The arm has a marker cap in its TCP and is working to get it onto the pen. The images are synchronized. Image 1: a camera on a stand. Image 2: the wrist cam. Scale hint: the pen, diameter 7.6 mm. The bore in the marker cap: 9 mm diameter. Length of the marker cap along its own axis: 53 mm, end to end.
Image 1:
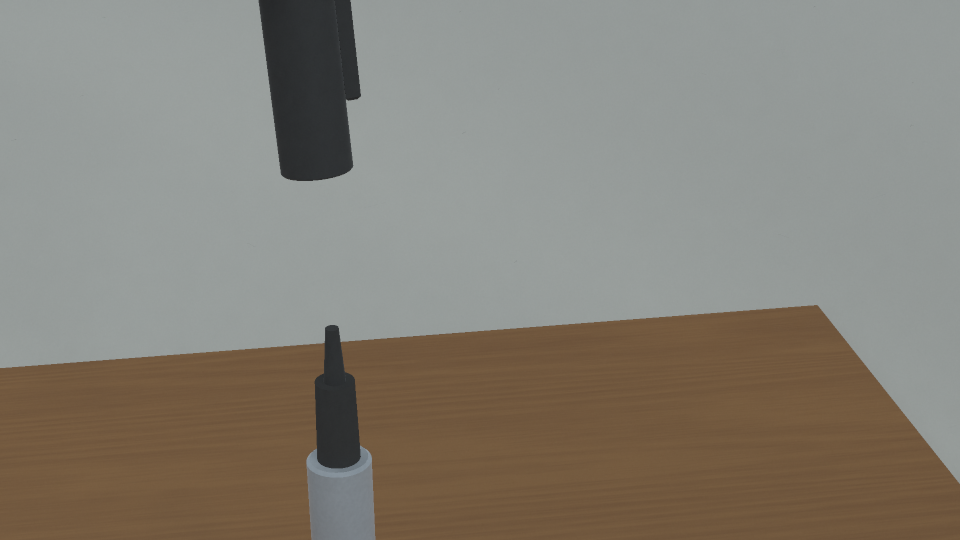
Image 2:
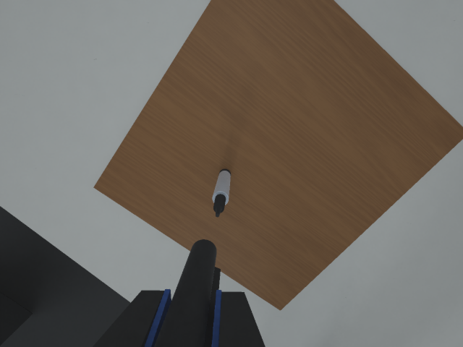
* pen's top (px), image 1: (331, 327)
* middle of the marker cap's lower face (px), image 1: (317, 171)
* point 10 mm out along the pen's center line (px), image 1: (328, 274)
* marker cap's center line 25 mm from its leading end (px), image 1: (298, 13)
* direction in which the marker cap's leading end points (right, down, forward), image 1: [0.08, 0.94, 0.33]
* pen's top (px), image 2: (217, 215)
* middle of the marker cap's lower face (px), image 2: (204, 251)
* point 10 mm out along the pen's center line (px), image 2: (215, 223)
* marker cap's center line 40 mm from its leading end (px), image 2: (184, 327)
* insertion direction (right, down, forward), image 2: [0.02, -0.26, 0.97]
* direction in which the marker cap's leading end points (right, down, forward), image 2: [0.00, -0.14, 0.99]
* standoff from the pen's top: 30.0 mm
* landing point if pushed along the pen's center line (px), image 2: (211, 219)
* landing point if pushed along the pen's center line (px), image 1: (326, 340)

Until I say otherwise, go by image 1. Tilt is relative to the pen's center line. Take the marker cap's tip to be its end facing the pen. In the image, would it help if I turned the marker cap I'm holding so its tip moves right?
No

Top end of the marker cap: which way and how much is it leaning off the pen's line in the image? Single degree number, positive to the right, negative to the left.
-4°

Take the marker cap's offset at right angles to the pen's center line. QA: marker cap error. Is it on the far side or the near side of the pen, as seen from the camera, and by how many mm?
Near side, 4.4 mm

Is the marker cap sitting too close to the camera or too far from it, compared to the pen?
Too close

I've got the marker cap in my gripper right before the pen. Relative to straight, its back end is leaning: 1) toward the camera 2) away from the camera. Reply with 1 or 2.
2

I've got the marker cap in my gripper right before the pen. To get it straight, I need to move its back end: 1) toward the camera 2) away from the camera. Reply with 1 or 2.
1
